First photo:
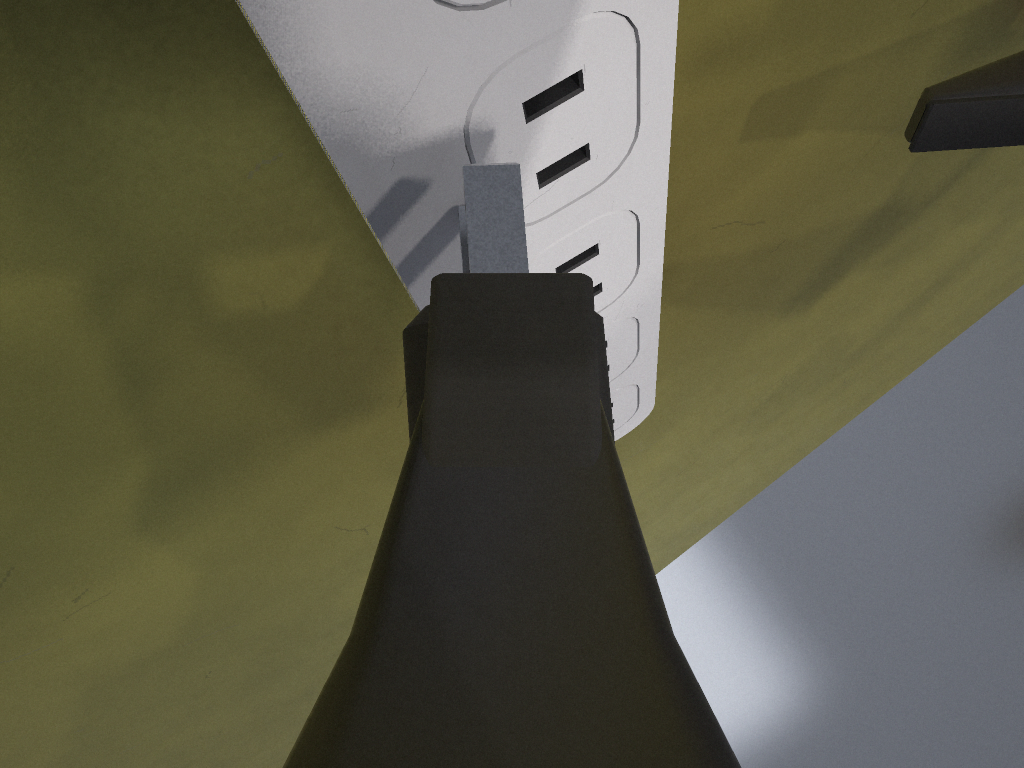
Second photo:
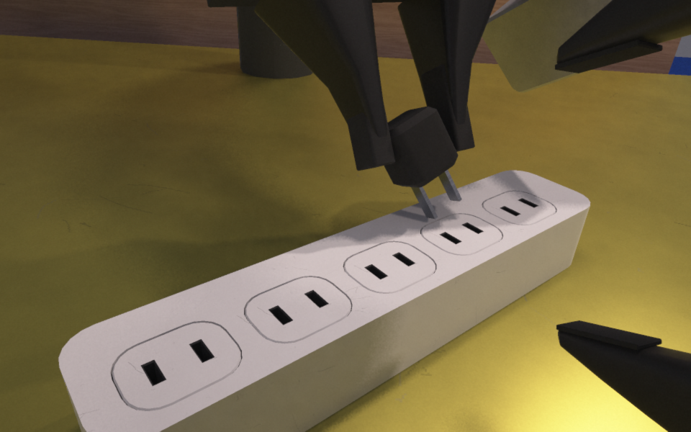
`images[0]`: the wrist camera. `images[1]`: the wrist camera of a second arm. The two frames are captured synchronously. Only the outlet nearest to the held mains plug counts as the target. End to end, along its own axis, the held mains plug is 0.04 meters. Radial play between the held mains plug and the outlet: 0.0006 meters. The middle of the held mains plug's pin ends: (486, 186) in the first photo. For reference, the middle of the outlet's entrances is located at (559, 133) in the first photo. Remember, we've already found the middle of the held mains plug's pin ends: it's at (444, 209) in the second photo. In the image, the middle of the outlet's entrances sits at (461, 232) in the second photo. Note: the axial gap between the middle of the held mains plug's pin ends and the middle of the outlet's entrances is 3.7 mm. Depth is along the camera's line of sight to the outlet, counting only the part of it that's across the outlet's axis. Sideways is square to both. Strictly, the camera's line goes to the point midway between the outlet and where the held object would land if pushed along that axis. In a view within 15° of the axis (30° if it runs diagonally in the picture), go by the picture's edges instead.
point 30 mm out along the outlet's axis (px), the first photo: (701, 306)
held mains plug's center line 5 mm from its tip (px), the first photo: (489, 226)
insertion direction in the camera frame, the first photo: [-0.49, -0.77, 0.40]
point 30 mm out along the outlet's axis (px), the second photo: (475, 159)
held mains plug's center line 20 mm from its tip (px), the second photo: (422, 165)
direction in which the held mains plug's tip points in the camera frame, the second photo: [0.47, 0.83, 0.29]
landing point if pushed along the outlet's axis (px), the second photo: (443, 217)
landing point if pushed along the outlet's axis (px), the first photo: (471, 165)

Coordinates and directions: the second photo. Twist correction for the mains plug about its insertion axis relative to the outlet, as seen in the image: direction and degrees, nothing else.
counterclockwise 10°

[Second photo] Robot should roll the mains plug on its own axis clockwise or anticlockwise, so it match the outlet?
anticlockwise

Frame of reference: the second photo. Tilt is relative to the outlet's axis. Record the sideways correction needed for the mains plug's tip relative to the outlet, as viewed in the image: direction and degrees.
Left, 32°

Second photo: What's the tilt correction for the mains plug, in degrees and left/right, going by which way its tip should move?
32° left

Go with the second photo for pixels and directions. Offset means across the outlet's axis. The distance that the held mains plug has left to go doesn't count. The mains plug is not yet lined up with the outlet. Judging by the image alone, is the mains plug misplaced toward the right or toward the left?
Toward the left

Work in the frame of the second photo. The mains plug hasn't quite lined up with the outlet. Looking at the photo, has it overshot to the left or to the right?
It has overshot to the left.

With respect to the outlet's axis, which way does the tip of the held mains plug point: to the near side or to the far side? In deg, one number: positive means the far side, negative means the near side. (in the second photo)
-2

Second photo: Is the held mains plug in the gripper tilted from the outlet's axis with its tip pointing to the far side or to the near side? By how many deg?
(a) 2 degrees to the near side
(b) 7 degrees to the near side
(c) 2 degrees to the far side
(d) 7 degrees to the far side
a

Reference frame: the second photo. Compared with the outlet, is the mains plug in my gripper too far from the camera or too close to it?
It's too far from the camera.

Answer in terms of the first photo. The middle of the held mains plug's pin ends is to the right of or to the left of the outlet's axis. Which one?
left

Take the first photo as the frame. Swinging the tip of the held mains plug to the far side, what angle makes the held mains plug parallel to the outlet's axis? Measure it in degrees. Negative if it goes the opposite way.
10
